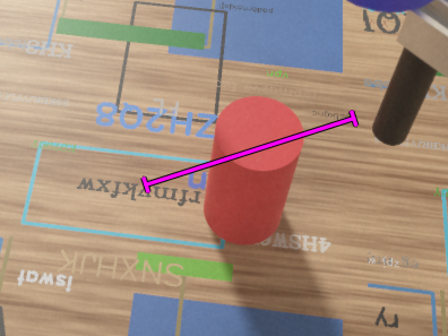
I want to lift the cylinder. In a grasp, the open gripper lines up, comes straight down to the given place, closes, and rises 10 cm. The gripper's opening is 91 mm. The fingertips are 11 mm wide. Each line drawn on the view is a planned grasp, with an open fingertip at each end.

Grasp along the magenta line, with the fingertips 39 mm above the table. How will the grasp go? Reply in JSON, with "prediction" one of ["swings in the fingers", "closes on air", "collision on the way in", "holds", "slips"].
{"prediction": "holds"}
